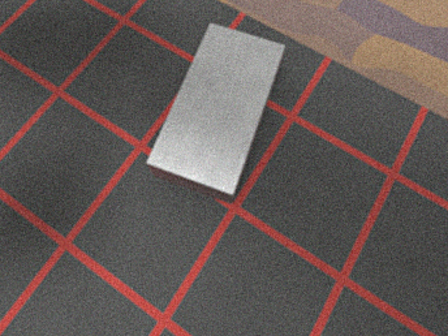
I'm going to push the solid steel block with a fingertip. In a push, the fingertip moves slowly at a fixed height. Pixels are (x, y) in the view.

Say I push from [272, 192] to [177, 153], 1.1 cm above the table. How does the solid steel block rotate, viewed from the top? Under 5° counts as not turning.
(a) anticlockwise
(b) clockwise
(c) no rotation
b
